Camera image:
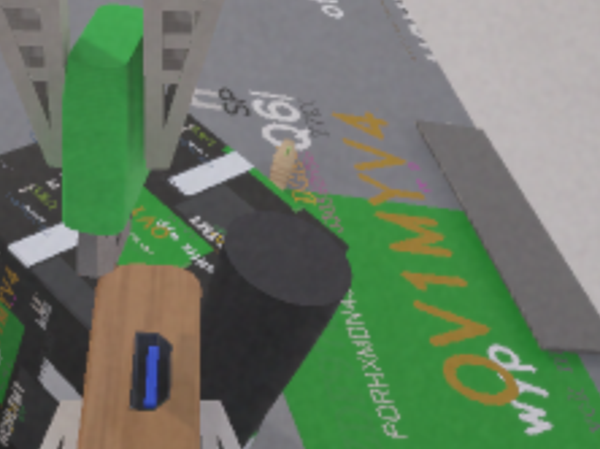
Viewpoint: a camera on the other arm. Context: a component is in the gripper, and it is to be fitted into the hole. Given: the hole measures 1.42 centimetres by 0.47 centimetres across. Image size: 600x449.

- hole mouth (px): (151, 370)
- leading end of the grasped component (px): (107, 248)
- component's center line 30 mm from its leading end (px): (111, 56)
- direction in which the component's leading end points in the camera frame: [-0.03, 0.87, 0.49]
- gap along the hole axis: 12.7 mm
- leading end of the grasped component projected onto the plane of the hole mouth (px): (108, 318)
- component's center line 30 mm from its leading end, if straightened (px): (102, 59)
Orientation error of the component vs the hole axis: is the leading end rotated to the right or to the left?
left
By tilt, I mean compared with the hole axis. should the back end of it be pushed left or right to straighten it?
left
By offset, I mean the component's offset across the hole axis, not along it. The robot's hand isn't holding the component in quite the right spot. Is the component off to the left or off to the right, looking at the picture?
It's off to the left.
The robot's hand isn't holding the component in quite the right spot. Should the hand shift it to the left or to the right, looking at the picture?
It should shift it to the right.
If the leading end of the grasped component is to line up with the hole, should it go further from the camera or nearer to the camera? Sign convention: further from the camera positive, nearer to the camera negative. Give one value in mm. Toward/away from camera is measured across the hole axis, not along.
-10.6
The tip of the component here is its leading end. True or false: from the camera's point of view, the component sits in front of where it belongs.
False
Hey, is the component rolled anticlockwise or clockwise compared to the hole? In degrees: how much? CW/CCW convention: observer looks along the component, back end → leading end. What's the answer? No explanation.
clockwise, 10.7°
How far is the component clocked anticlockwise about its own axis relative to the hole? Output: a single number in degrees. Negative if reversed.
-10.7
